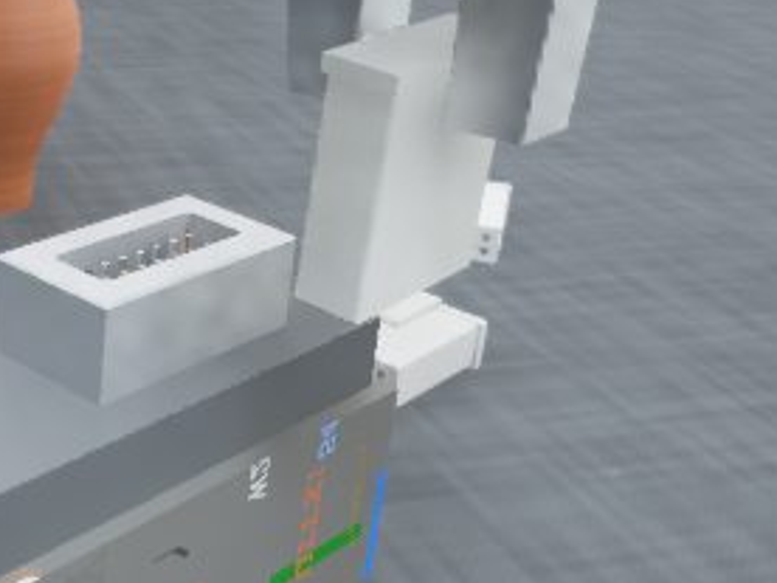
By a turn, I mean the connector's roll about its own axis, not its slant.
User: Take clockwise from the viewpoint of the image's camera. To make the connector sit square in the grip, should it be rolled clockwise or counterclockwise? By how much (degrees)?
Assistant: 0 degrees
